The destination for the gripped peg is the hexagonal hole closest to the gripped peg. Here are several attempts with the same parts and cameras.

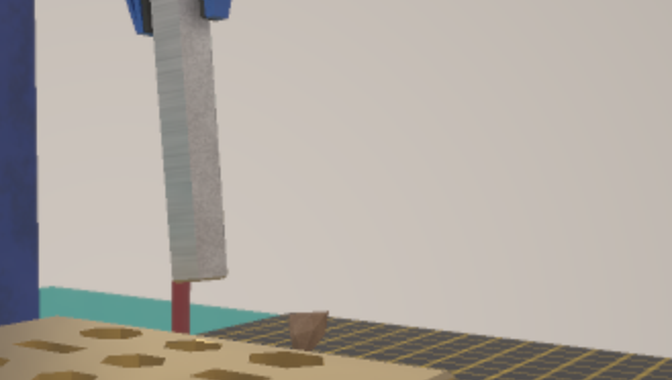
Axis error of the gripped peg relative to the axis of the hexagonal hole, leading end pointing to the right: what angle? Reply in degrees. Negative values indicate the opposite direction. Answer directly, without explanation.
5
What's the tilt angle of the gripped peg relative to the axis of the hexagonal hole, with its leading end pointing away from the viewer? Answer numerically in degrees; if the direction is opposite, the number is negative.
-4
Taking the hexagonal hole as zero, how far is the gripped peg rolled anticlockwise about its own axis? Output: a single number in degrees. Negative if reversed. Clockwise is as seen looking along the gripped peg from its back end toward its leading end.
2
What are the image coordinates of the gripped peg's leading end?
[200, 280]

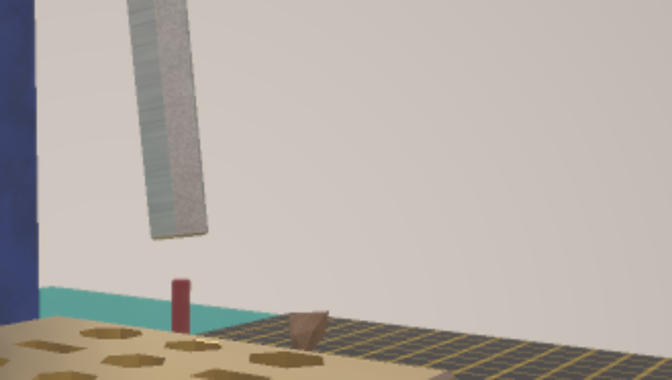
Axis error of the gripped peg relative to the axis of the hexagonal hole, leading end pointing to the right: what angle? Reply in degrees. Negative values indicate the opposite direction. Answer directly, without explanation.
7
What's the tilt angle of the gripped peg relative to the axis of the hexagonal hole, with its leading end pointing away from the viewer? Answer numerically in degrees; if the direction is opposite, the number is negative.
-5
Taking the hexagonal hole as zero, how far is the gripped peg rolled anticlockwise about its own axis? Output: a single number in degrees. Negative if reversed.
0
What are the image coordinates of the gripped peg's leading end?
[180, 237]

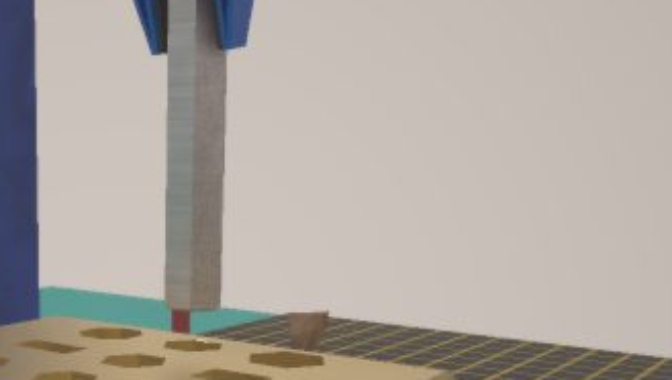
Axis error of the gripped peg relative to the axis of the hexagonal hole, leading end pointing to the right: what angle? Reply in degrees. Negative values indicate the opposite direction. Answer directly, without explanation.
0
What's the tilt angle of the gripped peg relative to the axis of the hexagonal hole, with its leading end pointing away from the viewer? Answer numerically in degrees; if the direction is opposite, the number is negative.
0
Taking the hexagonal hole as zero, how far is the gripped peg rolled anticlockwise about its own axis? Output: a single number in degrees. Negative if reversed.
0
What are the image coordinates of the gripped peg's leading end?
[192, 307]

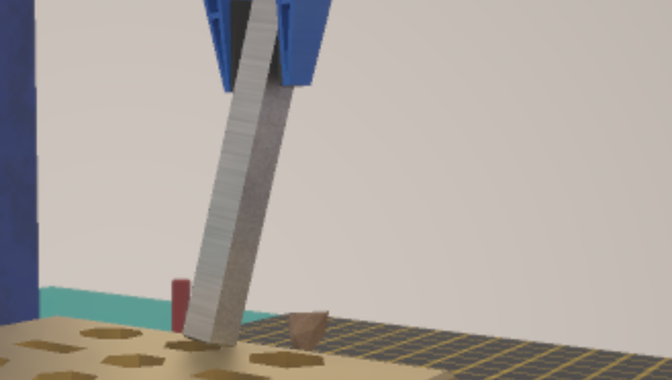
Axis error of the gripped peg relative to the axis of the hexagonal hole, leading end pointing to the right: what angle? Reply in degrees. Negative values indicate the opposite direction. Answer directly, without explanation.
-11
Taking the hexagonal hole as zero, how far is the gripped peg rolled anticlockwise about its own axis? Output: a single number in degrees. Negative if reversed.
4
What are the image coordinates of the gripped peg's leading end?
[208, 340]
